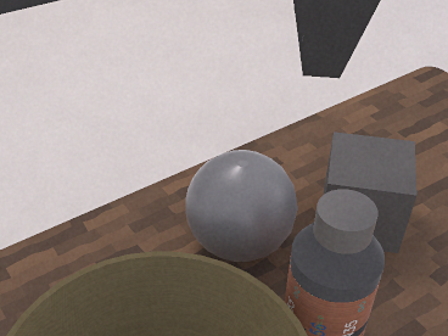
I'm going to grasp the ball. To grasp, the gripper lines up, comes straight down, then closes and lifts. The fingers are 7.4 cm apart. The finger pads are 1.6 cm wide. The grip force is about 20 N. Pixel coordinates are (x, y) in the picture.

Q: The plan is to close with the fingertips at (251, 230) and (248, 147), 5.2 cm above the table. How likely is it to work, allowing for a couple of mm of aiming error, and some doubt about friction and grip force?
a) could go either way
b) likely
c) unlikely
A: a
